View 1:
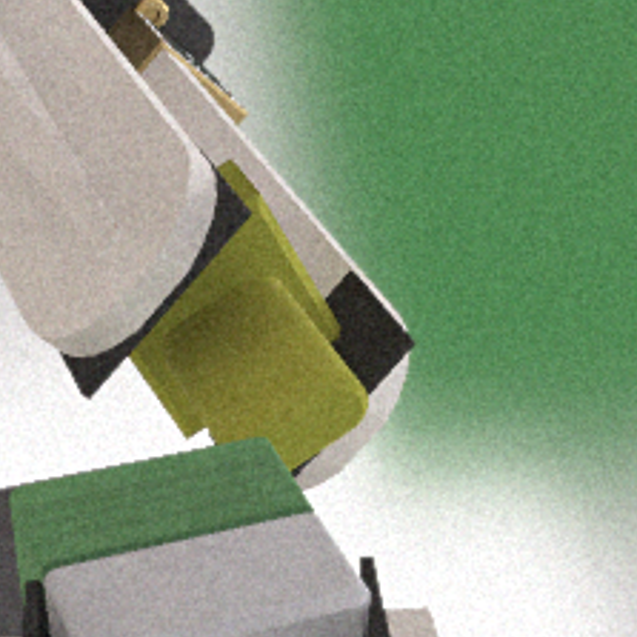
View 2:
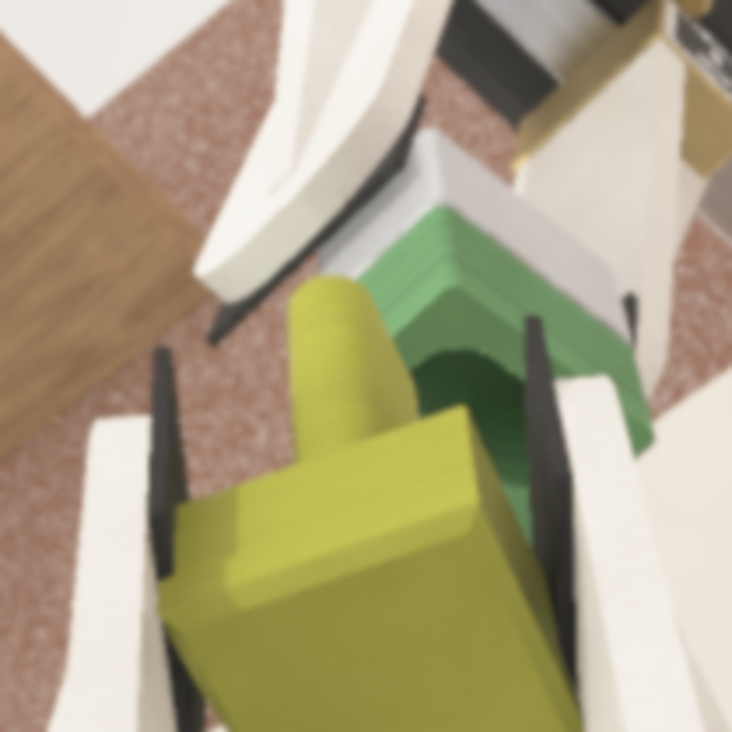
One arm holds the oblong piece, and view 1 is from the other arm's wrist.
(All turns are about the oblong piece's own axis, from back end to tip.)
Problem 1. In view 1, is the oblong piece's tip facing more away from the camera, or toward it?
Toward
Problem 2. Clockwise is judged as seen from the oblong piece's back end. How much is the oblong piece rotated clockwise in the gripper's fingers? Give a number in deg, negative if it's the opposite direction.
-18
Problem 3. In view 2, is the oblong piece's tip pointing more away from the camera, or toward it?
Away
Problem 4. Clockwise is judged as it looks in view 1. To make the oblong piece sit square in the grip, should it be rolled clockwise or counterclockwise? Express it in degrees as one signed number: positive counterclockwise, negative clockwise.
18
